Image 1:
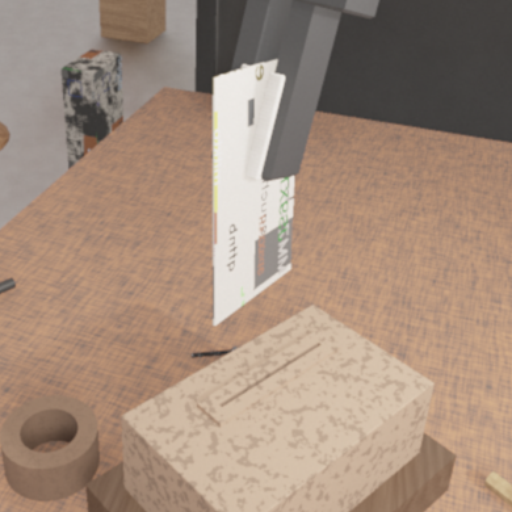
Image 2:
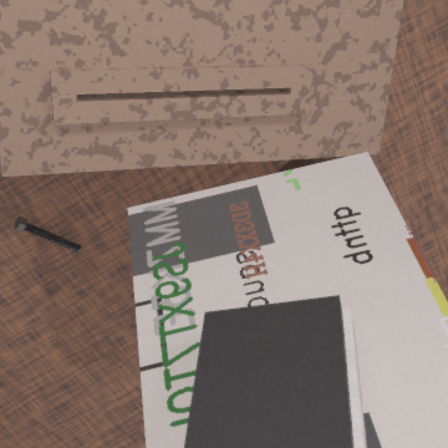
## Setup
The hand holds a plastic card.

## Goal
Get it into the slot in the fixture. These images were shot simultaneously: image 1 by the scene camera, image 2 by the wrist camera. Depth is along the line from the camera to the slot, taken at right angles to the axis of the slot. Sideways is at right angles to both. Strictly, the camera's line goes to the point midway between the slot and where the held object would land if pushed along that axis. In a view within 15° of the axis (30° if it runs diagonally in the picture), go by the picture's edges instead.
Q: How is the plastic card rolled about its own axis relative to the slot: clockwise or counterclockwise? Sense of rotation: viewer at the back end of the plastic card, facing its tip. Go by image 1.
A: counterclockwise
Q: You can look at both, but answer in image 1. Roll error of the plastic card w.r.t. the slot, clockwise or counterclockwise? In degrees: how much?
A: counterclockwise, 15°
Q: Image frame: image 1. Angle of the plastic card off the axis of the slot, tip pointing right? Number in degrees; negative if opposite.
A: 2
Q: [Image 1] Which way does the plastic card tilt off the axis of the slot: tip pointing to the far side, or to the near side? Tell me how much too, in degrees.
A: near side, 9°
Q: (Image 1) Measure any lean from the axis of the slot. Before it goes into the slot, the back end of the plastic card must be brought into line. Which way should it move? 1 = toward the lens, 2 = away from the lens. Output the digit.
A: 1
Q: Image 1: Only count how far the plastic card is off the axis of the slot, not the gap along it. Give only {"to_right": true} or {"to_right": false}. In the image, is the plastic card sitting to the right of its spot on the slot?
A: {"to_right": false}
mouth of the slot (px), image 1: [272, 373]
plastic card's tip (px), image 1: [254, 295]
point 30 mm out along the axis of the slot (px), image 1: [277, 312]
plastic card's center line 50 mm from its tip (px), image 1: [257, 166]
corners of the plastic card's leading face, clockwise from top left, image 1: [214, 324], [287, 270], [289, 270], [217, 324]
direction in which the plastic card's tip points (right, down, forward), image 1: [0.00, 0.94, 0.33]
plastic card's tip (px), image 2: [248, 180]
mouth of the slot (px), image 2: [188, 94]
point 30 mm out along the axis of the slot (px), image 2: [215, 142]
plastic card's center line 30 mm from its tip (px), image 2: [275, 270]
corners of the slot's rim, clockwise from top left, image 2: [78, 94], [289, 87], [288, 94], [79, 101]
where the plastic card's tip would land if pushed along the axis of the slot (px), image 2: [210, 118]
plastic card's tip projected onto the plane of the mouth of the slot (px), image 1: [249, 370]
